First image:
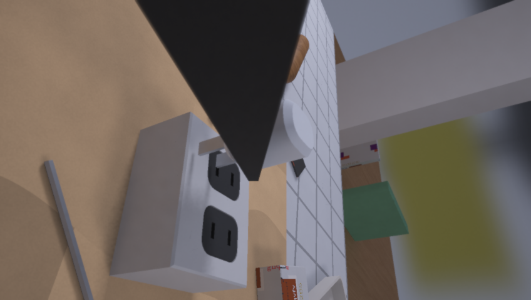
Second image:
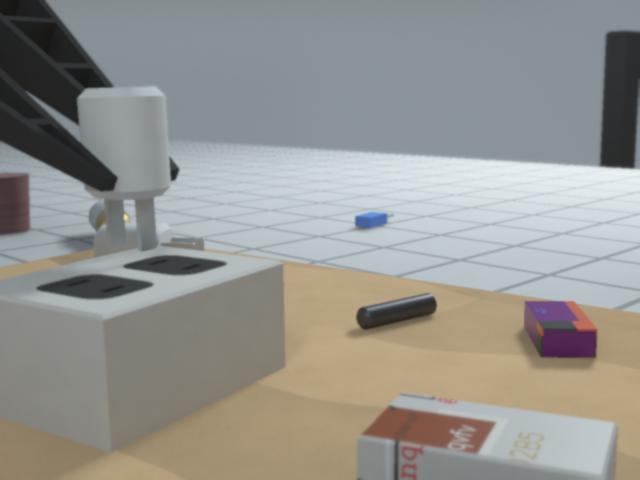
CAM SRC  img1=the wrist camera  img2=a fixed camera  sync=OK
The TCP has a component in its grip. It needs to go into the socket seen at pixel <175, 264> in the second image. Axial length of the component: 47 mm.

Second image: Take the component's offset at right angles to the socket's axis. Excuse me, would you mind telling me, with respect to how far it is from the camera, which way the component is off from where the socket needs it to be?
Too far from the camera
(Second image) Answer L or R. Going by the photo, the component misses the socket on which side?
L
